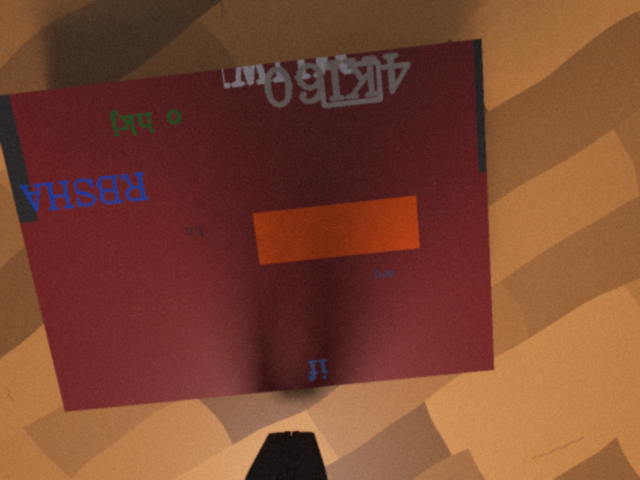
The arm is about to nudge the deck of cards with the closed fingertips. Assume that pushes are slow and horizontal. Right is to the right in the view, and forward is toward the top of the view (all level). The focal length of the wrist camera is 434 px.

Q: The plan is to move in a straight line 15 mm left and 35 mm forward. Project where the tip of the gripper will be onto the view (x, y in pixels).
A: (228, 312)

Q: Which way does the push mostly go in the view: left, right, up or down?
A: up

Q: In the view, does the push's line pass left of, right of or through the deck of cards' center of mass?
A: Left of it

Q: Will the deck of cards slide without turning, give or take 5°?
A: No
